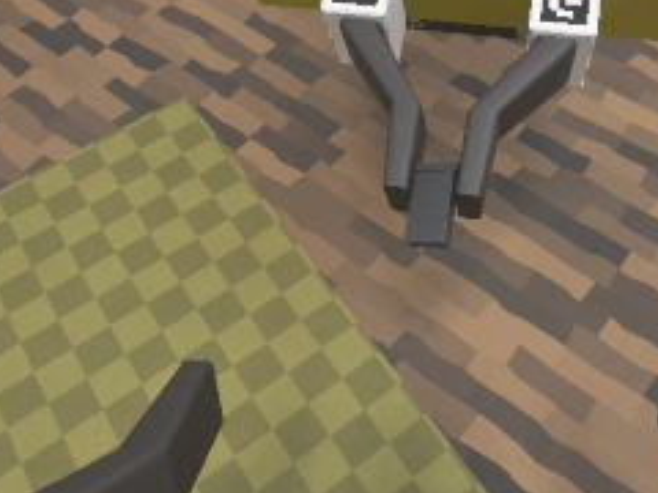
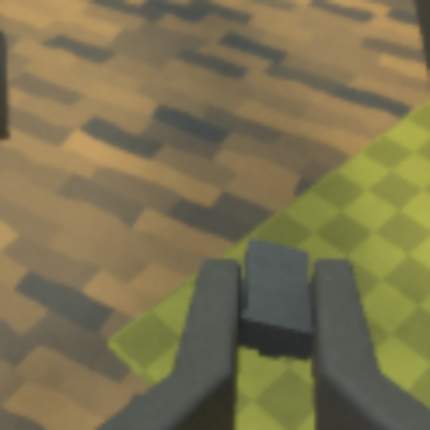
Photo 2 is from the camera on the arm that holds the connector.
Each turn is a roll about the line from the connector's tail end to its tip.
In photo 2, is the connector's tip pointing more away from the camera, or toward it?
Away
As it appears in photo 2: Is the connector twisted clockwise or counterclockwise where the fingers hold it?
Clockwise
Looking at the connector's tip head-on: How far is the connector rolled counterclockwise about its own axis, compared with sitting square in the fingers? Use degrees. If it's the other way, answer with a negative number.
+16
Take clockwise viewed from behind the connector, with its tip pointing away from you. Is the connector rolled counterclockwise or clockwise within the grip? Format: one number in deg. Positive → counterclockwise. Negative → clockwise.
-16
